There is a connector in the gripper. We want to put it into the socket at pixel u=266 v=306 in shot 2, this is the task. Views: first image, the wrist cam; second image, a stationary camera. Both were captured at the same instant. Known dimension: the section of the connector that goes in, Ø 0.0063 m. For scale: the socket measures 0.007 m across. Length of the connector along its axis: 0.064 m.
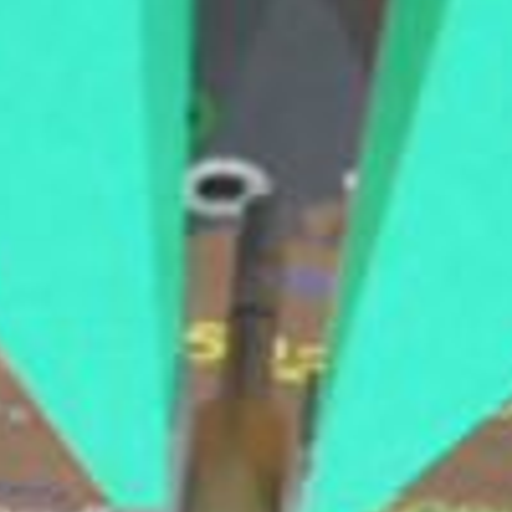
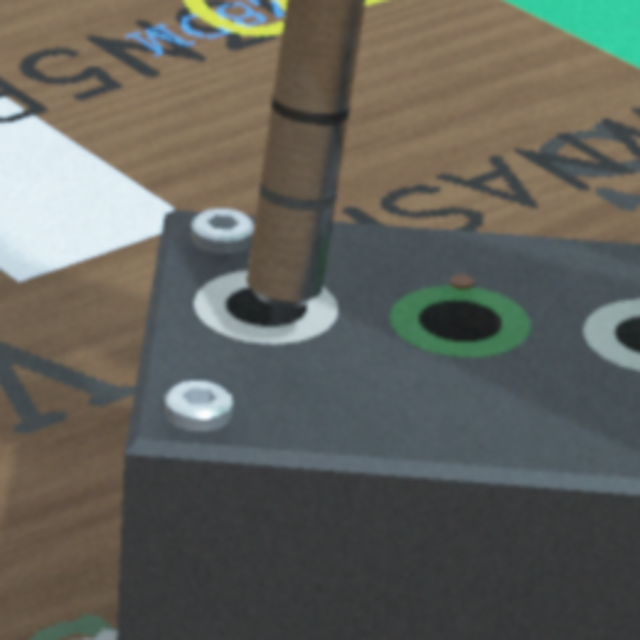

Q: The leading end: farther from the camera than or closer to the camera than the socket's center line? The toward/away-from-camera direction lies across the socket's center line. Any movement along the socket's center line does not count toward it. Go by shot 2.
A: closer

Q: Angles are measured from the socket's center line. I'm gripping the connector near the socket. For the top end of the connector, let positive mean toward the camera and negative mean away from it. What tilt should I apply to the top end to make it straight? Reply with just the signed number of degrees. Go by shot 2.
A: 7

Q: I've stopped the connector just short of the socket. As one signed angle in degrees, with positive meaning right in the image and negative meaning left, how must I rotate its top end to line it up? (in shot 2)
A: -4°

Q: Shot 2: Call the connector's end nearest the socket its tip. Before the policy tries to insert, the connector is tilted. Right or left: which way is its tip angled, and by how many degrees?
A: Left, 4 degrees
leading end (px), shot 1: [266, 203]
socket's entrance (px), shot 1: [220, 188]
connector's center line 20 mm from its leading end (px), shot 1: [250, 345]
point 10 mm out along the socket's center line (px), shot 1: [223, 256]
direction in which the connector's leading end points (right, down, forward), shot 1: [0.10, -0.93, 0.35]
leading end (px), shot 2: [282, 295]
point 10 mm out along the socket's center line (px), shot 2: [272, 203]
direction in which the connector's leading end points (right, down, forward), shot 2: [-0.10, 0.91, 0.40]
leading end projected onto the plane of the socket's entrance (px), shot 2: [279, 347]
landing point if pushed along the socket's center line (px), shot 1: [264, 169]

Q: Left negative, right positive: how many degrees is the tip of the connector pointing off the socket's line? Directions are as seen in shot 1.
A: 8°
